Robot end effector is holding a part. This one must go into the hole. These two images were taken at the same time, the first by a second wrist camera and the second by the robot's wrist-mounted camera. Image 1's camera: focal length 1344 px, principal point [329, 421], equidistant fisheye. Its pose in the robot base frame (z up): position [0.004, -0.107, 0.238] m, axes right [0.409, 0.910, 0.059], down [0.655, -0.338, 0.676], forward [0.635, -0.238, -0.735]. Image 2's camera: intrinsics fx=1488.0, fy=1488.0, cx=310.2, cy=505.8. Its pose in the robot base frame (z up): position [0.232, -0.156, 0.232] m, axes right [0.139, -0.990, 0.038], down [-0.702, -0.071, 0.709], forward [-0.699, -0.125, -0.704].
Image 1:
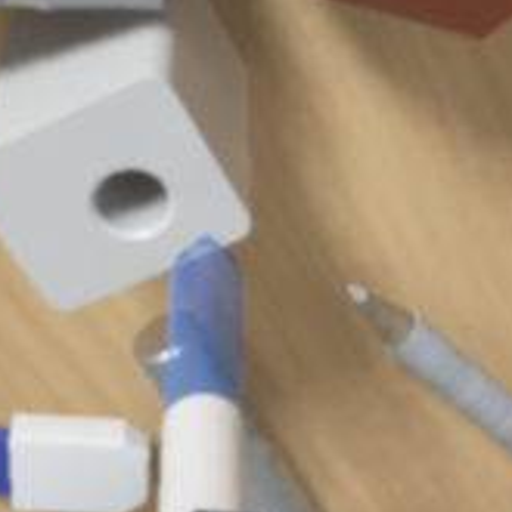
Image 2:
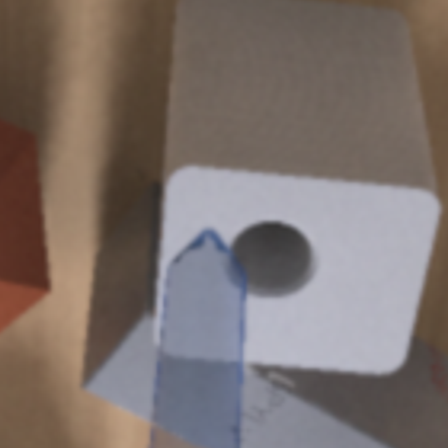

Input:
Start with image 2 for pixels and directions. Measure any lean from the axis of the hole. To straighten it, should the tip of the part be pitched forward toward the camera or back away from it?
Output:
The tip should be pitched back away from the camera.

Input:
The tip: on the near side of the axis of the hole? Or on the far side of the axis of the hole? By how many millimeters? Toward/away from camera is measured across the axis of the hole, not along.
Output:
9.0 mm to the near side

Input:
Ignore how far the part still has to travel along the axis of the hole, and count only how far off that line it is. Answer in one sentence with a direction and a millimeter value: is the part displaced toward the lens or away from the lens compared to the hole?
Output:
It is displaced 9.0 mm toward the lens.

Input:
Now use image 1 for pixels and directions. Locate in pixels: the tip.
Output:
[206, 241]

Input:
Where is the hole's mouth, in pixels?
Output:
[132, 204]

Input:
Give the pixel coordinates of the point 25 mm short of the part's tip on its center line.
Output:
[205, 332]

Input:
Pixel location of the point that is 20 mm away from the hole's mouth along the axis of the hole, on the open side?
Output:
[124, 276]

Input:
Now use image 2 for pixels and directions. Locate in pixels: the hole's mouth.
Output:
[270, 259]

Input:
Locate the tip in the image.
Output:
[209, 235]

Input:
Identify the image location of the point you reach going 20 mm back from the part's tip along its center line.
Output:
[202, 330]

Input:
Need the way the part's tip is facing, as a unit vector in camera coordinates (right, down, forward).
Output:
[-0.01, -0.74, 0.68]

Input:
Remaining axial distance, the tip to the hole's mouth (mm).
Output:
7.0 mm

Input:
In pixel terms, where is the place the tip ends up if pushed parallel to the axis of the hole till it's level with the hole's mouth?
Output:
[209, 207]

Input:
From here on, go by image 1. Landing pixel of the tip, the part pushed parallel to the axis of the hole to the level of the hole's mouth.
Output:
[207, 217]

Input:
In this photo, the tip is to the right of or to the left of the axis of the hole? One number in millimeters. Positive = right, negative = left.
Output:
+12.4
